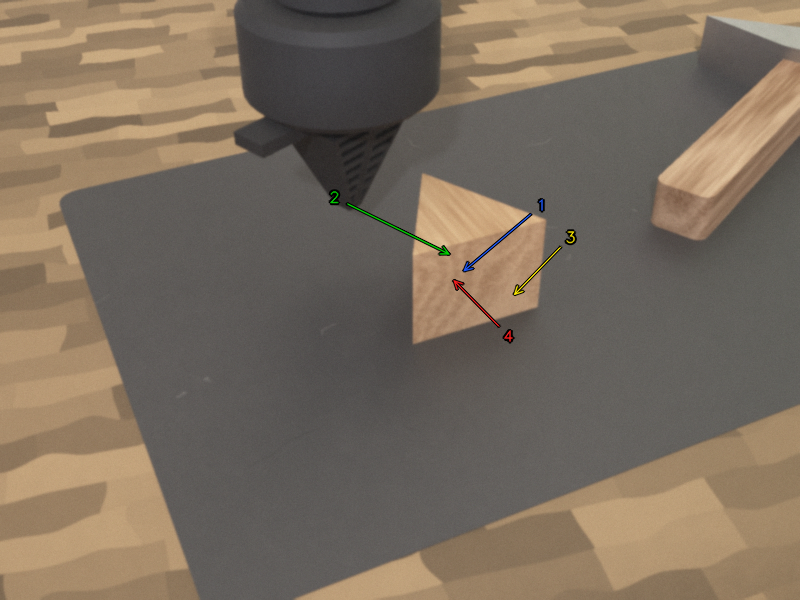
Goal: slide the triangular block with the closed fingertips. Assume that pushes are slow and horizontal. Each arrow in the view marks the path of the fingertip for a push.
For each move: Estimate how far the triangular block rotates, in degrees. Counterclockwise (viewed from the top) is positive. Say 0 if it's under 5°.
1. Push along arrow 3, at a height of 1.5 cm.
-51
